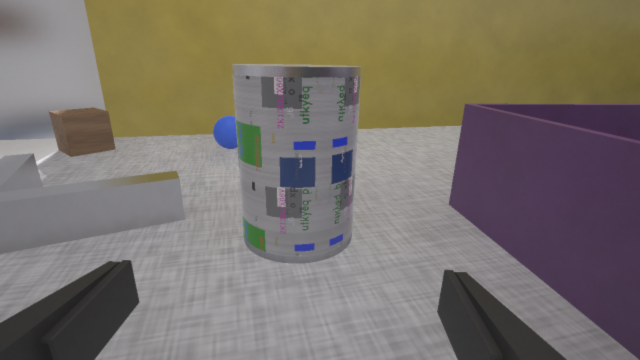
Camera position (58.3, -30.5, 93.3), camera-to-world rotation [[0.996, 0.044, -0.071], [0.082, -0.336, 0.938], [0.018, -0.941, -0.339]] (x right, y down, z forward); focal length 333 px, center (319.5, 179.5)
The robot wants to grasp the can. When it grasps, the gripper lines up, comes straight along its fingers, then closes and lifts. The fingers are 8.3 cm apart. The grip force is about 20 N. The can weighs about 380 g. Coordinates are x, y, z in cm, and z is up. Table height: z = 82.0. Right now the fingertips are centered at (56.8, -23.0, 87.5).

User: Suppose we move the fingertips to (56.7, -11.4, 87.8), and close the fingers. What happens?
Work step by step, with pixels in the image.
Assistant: Open fingertips: (249, 156) and (387, 160)
Their height above the table: 5.8 cm
Way in: a finger hits the can at (245, 173).
Answer: A finger hits the can on the way in.

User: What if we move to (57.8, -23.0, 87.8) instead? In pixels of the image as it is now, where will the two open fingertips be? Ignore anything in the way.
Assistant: (169, 275) and (478, 285)

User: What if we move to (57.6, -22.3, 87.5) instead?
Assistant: (174, 269) and (461, 277)
